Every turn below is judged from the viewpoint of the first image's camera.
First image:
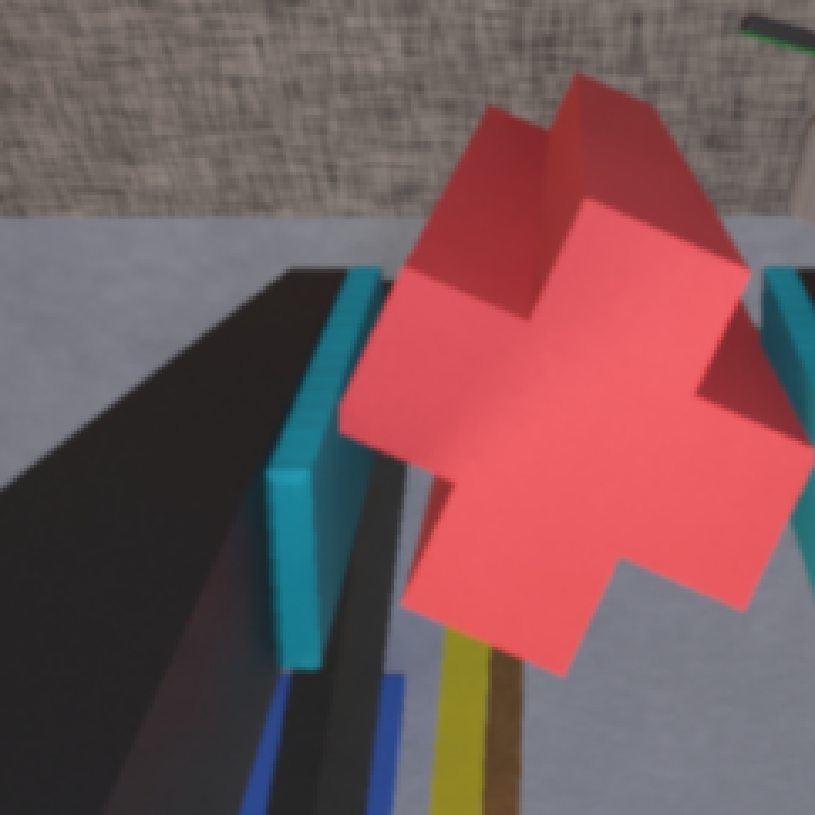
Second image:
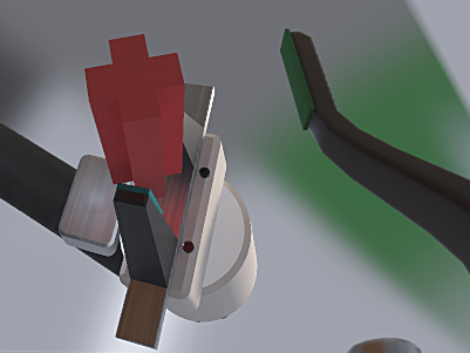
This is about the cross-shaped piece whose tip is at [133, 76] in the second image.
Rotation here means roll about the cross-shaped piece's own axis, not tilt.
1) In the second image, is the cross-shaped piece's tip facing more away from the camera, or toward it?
toward

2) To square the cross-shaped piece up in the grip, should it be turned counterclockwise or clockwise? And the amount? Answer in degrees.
24.1° counterclockwise

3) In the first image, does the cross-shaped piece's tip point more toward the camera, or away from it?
away

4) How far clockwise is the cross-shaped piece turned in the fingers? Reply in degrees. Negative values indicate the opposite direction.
24.1
